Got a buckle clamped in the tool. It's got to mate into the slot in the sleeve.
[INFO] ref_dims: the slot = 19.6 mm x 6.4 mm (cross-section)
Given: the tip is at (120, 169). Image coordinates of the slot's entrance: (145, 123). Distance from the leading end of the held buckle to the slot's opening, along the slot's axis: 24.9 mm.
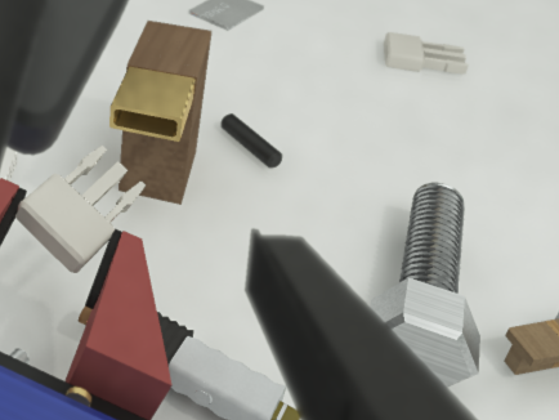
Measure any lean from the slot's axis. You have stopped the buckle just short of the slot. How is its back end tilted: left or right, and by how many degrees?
Left, 18°
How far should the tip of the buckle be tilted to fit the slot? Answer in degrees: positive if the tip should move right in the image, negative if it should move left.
-18°
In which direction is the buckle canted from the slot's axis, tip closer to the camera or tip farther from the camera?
Closer
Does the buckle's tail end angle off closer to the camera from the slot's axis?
No
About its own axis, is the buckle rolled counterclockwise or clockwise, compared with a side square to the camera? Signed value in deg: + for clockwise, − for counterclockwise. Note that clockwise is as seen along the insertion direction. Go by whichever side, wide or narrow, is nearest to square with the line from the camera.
-6
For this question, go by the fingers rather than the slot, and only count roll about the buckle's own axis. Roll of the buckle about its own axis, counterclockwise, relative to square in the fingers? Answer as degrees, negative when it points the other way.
-10
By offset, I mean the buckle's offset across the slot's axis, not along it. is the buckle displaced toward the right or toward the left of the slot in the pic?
toward the left
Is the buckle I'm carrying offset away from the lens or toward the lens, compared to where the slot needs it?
It's offset toward the lens.
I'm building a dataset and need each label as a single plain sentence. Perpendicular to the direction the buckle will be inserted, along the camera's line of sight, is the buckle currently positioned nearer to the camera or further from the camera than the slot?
It is positioned nearer to the camera.
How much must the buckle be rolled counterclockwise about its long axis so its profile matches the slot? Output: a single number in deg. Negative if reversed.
25
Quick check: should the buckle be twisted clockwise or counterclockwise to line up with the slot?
counterclockwise
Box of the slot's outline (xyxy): [113, 109, 177, 136]
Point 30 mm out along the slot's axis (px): (120, 185)
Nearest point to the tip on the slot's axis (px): (125, 174)
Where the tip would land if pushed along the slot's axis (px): (140, 119)
